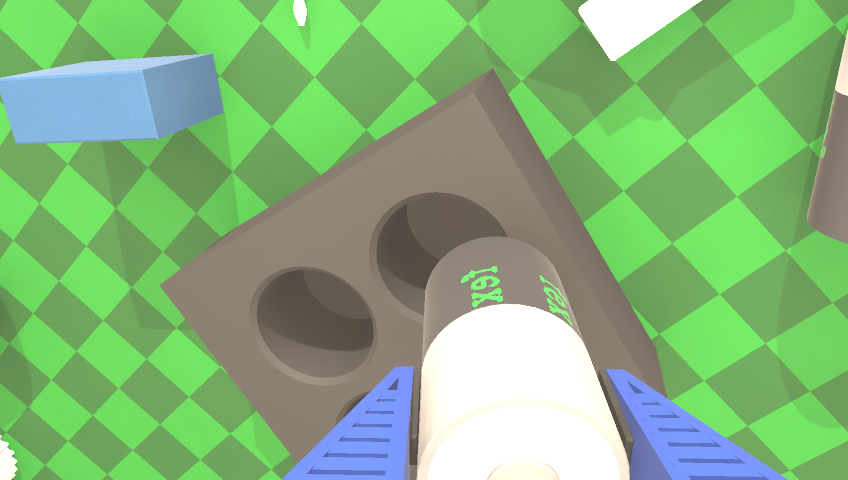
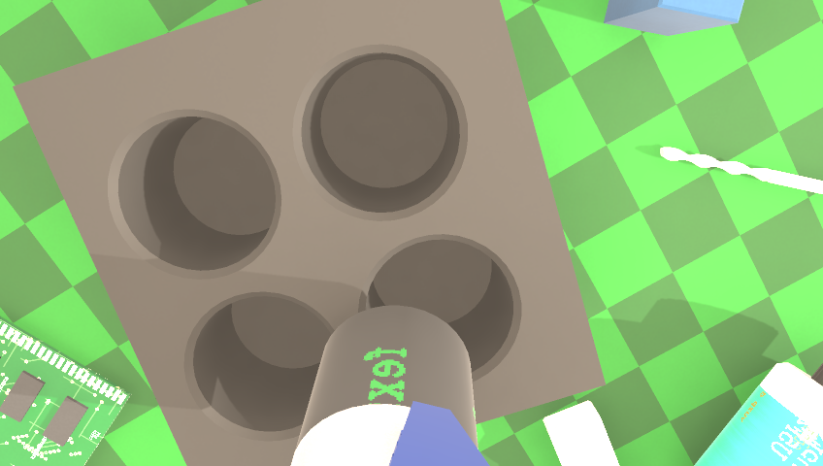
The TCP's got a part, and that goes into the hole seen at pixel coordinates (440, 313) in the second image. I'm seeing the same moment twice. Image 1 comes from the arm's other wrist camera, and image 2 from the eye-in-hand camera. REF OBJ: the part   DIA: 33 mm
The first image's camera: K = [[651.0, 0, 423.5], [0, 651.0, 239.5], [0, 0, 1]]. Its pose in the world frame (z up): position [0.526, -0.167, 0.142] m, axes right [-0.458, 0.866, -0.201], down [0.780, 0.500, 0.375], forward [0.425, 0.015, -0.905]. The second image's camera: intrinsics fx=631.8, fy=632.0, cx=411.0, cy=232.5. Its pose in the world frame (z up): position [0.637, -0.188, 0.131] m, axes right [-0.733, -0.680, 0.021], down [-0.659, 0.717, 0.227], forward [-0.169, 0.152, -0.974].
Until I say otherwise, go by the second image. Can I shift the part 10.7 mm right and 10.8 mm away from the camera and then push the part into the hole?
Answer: No. That move goes the wrong way. Tilt the part's tail end 4 degrees right and 10 degrees towards the camera, pivoting on its tip. Move the part 10.7 mm right and 10.8 mm towards the camera. Then slide it straight in.
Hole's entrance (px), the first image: (440, 262)
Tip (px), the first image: (493, 298)
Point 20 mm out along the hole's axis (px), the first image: (423, 300)
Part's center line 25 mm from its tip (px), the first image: (502, 356)
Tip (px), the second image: (395, 369)
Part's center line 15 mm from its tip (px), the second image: (391, 414)
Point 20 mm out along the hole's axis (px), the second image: (446, 350)
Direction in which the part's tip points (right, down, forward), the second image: [0.03, -0.39, 0.92]
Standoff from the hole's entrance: 3.8 mm
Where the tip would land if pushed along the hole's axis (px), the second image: (396, 362)
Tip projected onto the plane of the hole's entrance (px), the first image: (494, 291)
